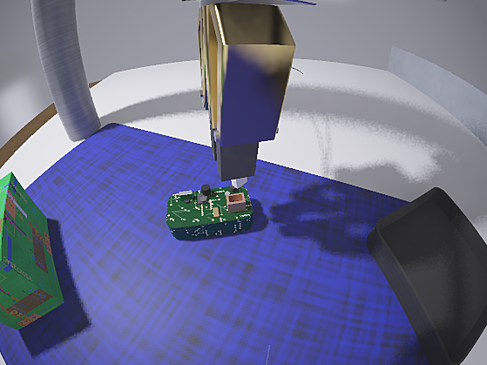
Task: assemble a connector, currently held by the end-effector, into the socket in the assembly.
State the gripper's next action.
Swing the connector's upper end 4 degrees to the right, pivoting on its lower end. Roll it 32 degrees clockwise, as seen from its upper end. Move the connector 3.2 mm to the left and 0.8 mm toward the viewer. Then guide it straight in.
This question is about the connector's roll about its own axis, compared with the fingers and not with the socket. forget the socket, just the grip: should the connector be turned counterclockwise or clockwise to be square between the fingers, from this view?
clockwise
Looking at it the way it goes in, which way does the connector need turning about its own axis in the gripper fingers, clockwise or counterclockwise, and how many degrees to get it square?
27° clockwise
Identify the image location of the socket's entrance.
(235, 198)
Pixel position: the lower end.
(239, 183)
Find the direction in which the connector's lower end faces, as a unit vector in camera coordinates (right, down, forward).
[0.12, 0.77, 0.63]
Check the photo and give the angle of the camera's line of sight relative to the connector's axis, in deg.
46 degrees
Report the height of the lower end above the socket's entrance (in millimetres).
13.5 mm
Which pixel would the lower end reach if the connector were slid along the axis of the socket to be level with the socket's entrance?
(240, 197)
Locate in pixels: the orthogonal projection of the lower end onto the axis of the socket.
(234, 184)
